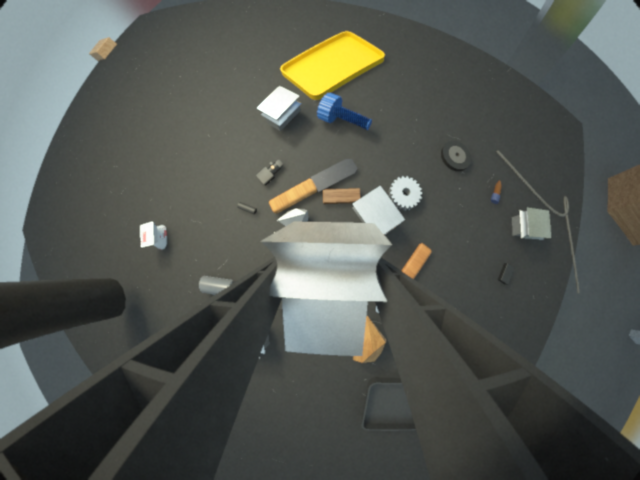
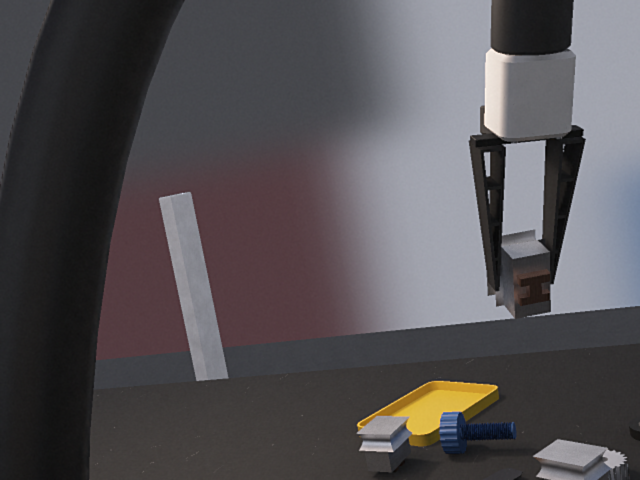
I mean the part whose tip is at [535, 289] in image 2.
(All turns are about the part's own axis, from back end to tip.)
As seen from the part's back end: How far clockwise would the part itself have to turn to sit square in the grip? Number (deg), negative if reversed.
-4.1

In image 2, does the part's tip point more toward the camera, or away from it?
Toward
